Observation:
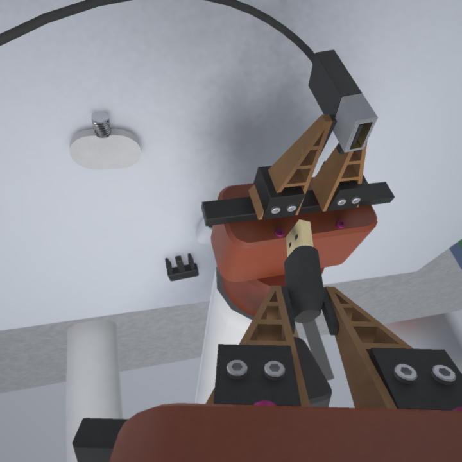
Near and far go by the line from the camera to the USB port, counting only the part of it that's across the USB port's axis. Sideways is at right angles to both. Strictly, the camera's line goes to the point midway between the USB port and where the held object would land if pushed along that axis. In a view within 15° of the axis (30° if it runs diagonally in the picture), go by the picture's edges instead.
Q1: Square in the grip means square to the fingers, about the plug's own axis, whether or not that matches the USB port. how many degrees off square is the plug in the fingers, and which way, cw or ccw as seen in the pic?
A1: 17° cw
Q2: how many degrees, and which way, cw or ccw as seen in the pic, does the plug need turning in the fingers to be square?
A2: 17° ccw
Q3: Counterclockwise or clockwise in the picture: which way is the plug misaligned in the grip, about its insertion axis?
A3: clockwise
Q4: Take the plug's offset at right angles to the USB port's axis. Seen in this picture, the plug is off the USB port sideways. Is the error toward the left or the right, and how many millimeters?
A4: Toward the left, 34.5 mm
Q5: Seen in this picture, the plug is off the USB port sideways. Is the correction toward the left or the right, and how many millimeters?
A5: Toward the right, 34.5 mm
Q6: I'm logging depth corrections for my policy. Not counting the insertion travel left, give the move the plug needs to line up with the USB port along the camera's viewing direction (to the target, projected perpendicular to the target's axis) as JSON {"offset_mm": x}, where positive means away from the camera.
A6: {"offset_mm": -4.0}
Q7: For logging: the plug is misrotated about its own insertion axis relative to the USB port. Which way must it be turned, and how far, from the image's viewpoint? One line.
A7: counterclockwise 18 degrees
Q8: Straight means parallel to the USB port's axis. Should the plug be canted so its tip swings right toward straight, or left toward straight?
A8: Left
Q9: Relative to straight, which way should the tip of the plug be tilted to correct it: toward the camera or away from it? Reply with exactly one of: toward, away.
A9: toward
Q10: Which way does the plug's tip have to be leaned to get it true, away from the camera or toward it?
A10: Toward
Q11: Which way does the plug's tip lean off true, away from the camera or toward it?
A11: Away
